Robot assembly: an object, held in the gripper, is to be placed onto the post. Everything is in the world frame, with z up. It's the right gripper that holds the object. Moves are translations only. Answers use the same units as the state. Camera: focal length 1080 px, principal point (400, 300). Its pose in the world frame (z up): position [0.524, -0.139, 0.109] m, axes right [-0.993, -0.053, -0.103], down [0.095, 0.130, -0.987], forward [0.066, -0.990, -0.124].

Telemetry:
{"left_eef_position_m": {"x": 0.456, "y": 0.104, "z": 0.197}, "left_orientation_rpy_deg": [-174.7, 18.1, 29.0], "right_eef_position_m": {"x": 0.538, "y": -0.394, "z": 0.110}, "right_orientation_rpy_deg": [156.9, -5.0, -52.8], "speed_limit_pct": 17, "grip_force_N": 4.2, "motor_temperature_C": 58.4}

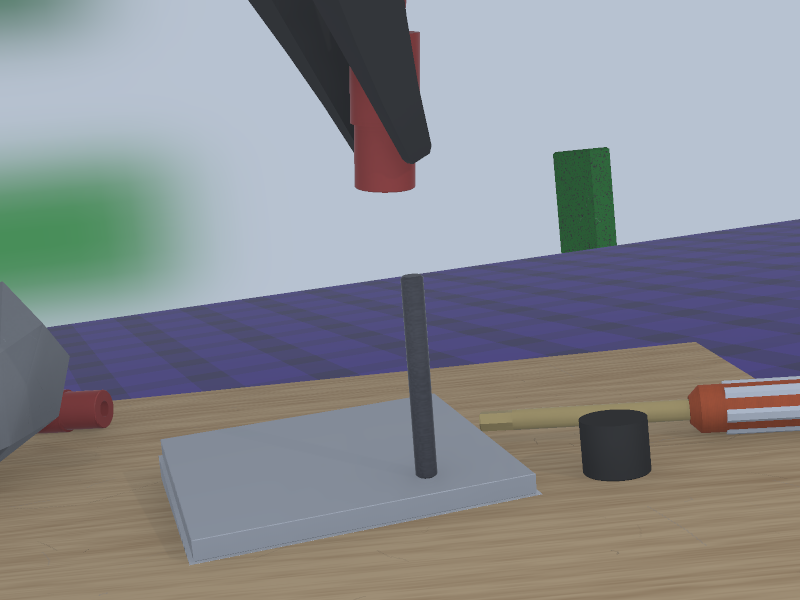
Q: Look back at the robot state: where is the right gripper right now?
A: {"x": 0.538, "y": -0.394, "z": 0.110}
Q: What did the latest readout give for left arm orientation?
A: [-174.7, 18.1, 29.0]
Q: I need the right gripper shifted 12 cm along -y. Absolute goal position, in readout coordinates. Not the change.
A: {"x": 0.538, "y": -0.514, "z": 0.110}
